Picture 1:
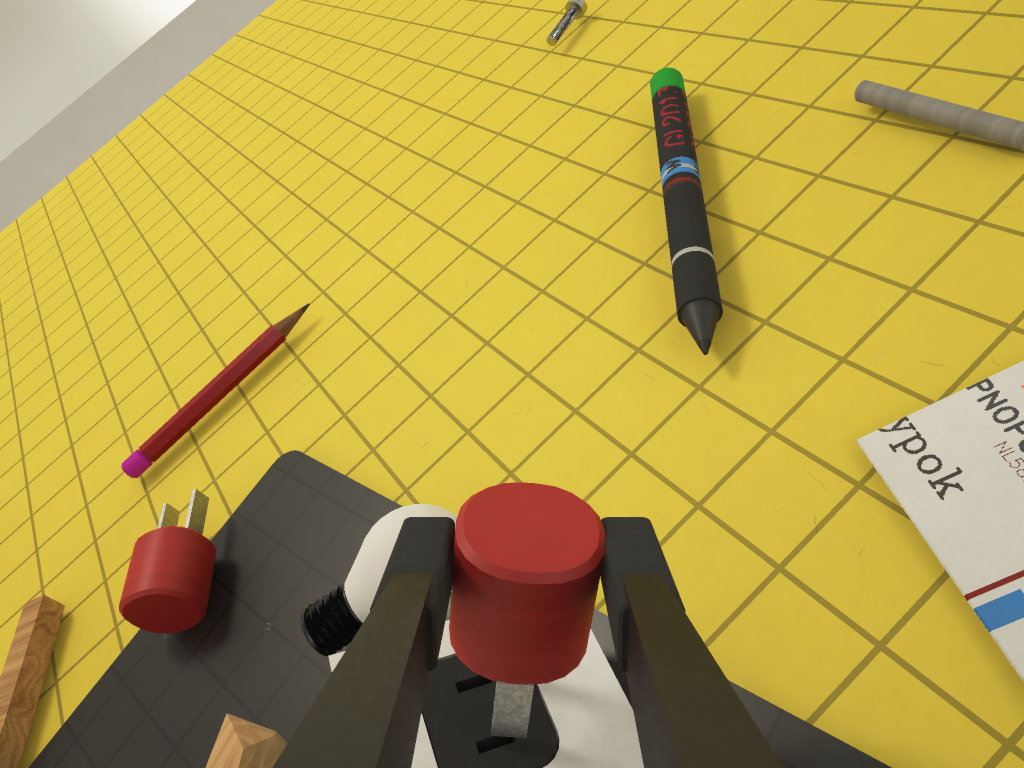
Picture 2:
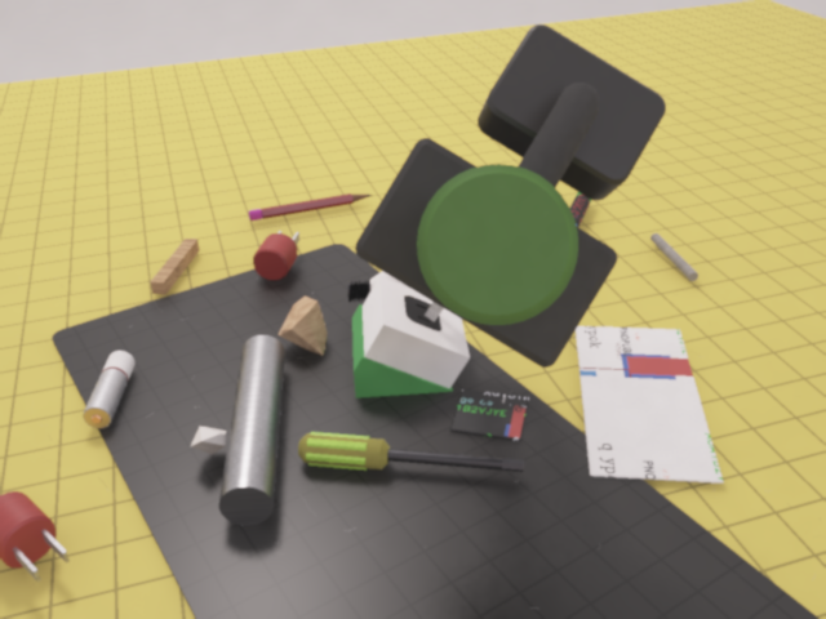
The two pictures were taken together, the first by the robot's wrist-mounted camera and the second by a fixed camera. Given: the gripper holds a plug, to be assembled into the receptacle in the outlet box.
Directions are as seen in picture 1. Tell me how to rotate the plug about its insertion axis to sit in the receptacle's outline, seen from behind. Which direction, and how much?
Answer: Counterclockwise, 20.4 degrees
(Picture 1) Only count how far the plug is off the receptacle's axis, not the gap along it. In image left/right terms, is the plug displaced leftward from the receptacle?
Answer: No
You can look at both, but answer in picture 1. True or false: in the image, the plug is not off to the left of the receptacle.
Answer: True
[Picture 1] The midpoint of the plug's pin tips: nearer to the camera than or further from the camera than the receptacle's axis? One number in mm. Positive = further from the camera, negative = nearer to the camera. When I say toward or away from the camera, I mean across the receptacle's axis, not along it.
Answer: +0.4
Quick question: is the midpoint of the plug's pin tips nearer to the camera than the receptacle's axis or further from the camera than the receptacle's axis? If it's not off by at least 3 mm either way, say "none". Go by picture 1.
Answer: none
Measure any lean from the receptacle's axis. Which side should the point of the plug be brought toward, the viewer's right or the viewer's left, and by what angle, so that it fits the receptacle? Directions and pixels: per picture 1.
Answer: The viewer's right, 5.8°
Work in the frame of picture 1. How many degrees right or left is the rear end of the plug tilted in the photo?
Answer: 5.8° right.
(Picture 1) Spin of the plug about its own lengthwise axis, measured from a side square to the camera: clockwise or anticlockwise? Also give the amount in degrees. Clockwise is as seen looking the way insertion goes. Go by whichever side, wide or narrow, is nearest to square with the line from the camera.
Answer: 5.3° anticlockwise
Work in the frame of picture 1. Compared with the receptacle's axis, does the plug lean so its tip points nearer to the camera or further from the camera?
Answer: Nearer
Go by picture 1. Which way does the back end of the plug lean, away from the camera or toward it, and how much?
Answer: Away from the camera, 5.7 degrees.
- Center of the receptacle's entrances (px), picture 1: (484, 711)
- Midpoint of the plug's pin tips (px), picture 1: (509, 704)
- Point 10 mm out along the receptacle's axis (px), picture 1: (483, 679)
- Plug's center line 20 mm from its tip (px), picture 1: (518, 627)
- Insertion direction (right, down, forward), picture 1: [0.01, 0.80, 0.60]
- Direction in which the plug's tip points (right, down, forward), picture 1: [-0.08, 0.85, 0.51]
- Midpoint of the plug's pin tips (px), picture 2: (430, 314)
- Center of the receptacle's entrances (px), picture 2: (422, 312)
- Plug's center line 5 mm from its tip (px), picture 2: (436, 308)
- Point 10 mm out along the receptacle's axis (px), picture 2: (431, 298)
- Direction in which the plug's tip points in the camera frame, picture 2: [-0.56, 0.75, 0.35]
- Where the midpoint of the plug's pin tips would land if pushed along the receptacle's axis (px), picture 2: (430, 316)
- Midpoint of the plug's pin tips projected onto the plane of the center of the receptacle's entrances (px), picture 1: (509, 707)
